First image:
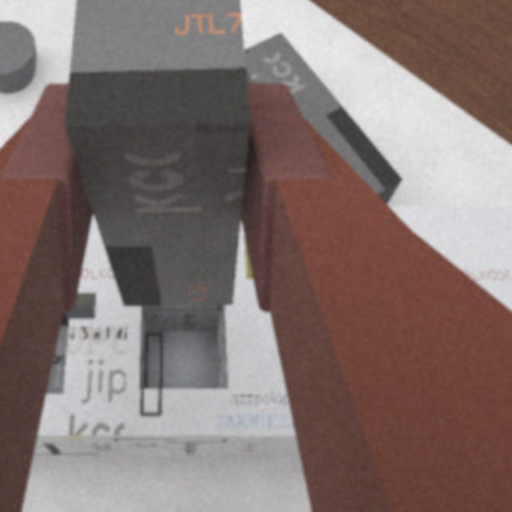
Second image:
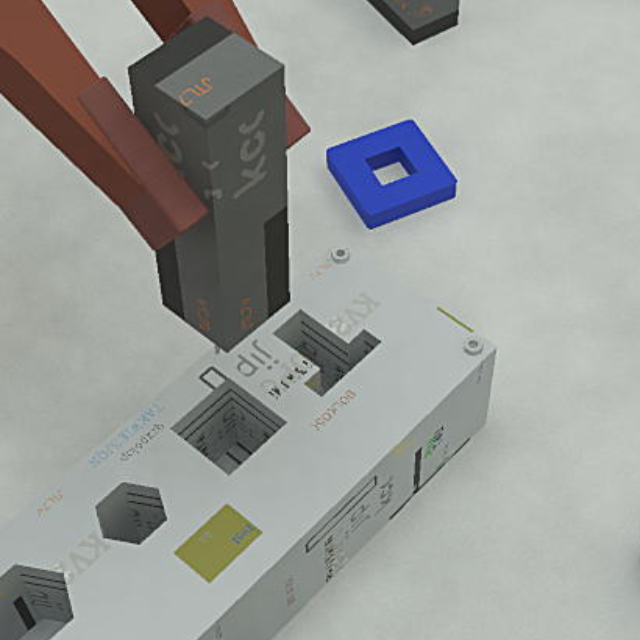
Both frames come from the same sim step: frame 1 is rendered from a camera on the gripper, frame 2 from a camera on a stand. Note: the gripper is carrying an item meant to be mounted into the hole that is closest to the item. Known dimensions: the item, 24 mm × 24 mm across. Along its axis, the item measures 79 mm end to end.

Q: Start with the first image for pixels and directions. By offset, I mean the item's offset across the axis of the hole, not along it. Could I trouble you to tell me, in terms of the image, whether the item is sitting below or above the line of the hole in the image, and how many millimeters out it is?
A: Above, 4.6 mm

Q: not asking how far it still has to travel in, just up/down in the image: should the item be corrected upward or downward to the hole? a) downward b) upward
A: a

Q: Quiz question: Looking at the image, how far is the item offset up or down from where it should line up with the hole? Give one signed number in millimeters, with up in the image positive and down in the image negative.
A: +4.6 mm

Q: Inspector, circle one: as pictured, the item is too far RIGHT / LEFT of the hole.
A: Left

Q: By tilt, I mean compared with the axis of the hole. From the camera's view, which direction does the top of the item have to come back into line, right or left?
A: Right

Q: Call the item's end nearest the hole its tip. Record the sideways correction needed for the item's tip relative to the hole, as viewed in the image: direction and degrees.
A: Left, 3°
